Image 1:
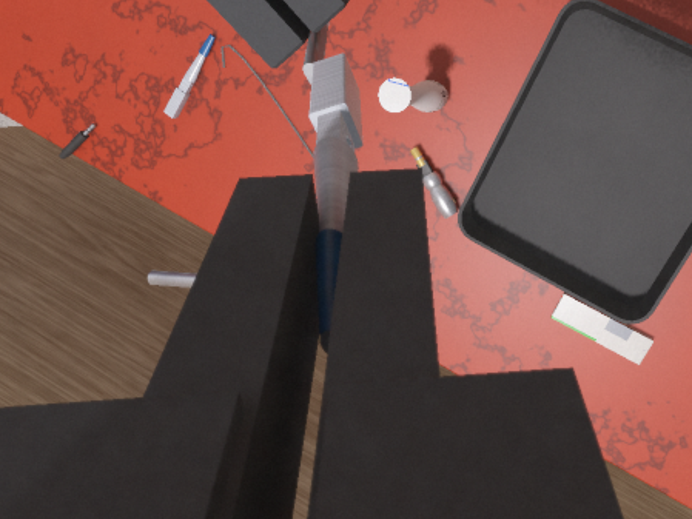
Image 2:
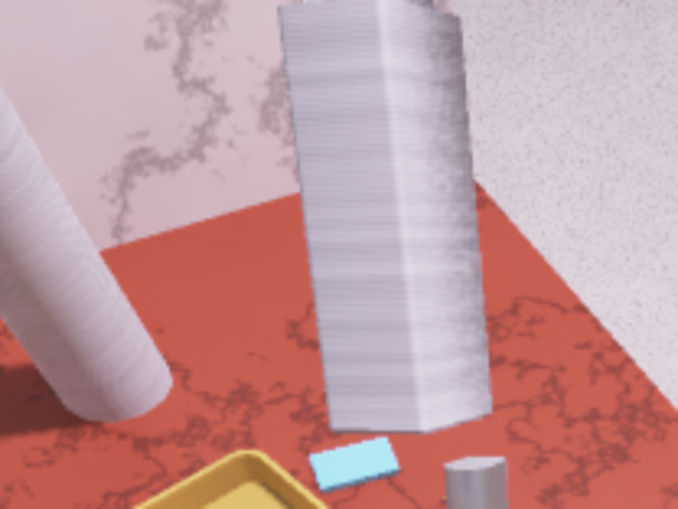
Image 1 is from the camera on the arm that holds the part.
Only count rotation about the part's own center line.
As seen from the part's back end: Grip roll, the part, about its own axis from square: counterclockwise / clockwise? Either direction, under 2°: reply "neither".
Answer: counterclockwise

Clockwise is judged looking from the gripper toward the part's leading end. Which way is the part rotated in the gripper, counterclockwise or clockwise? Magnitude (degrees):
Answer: counterclockwise, 14°

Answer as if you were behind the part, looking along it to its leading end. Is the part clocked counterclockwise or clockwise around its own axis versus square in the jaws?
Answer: counterclockwise
